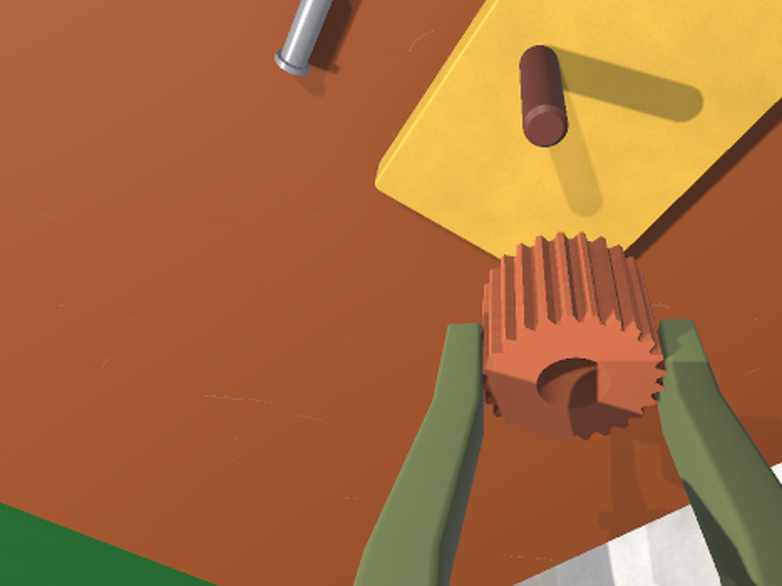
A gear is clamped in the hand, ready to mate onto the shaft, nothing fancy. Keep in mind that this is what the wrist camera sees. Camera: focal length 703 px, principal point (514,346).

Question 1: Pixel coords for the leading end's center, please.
(564,299)

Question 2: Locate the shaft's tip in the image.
(545,129)

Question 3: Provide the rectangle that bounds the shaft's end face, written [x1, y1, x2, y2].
[528, 112, 563, 145]

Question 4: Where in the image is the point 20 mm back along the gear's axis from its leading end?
(571,370)

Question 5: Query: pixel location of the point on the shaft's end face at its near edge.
(544,112)

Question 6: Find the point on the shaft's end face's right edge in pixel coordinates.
(563,126)

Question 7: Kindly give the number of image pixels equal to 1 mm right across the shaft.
3.7

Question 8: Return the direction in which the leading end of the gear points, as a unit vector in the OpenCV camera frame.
[-0.02, -0.70, 0.72]

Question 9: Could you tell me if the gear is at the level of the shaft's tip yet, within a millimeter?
No

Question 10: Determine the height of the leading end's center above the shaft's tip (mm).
67 mm

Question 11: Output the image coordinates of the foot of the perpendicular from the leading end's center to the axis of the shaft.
(562,288)

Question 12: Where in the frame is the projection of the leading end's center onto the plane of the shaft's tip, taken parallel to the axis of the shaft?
(547,138)

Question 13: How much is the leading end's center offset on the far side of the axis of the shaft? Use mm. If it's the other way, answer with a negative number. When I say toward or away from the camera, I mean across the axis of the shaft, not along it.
3

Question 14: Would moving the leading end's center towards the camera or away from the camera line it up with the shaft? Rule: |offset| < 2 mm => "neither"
Towards
